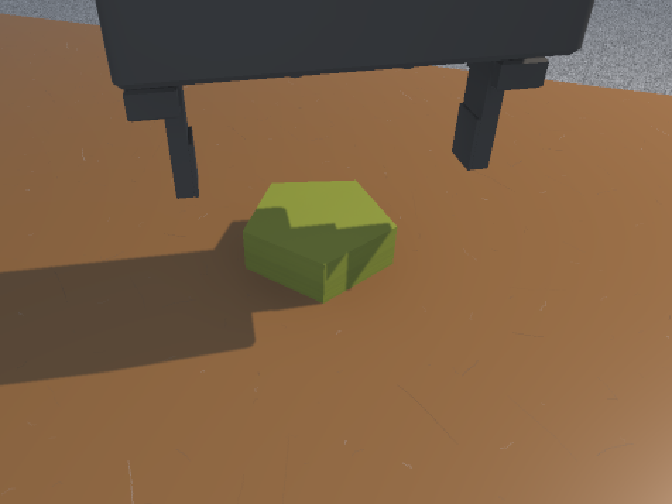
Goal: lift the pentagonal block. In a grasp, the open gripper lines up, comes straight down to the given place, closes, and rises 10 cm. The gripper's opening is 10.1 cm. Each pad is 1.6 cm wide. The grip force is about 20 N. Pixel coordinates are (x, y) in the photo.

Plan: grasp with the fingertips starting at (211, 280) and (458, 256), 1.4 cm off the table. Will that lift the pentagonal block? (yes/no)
no
